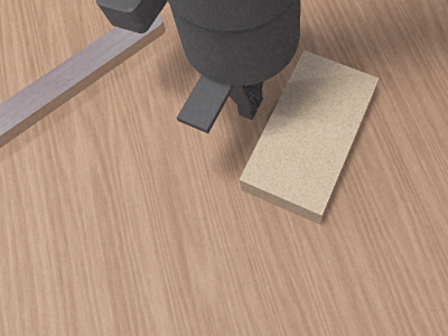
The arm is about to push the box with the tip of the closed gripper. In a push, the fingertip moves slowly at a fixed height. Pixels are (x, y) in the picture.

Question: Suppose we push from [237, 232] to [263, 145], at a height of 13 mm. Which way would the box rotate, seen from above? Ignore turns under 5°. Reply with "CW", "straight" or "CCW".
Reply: CW
